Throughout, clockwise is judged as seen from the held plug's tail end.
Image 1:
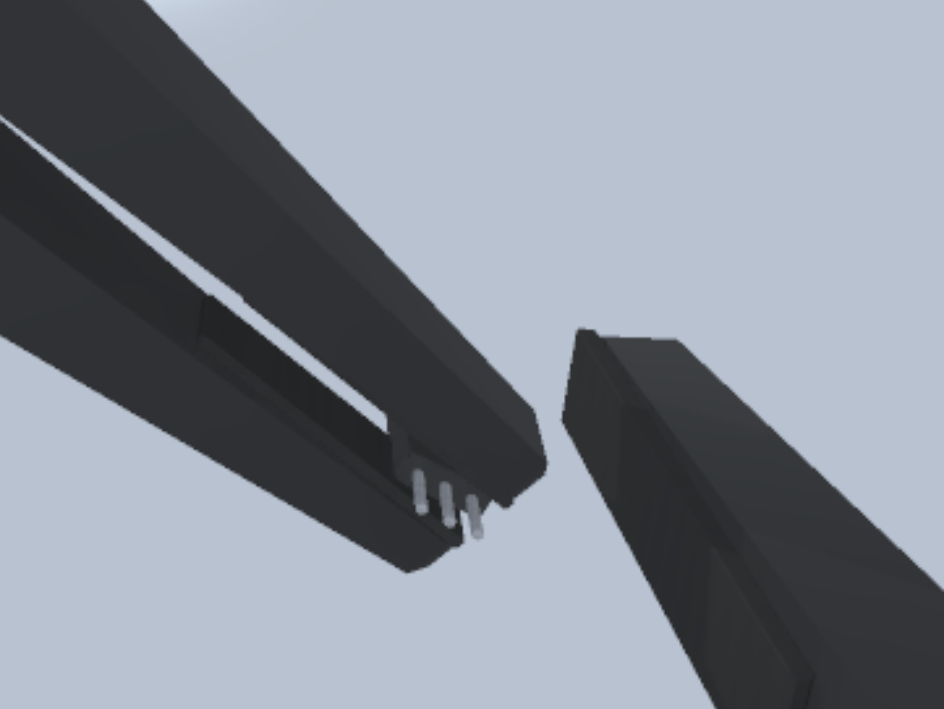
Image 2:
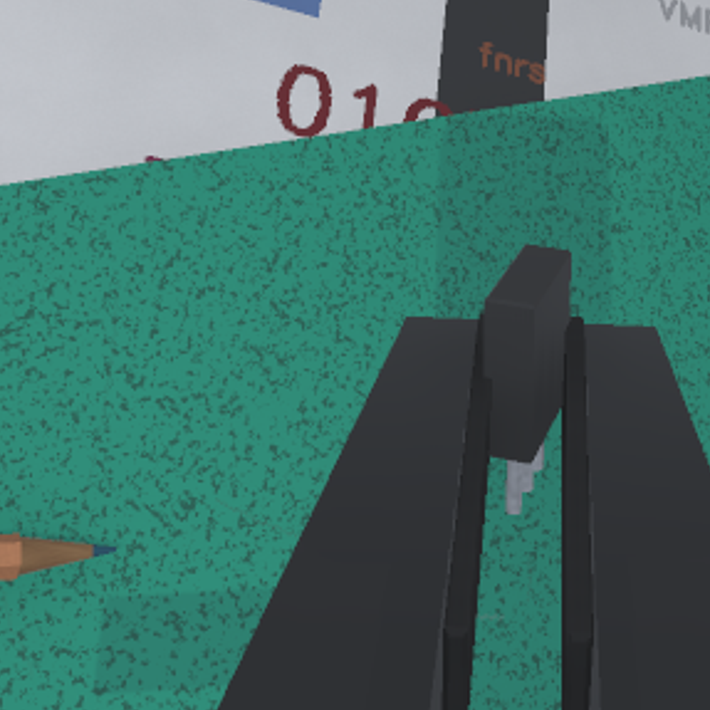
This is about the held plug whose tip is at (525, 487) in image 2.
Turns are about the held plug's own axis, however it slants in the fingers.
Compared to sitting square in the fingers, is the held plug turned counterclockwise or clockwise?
clockwise
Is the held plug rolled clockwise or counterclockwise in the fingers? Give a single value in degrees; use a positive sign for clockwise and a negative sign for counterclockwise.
+16
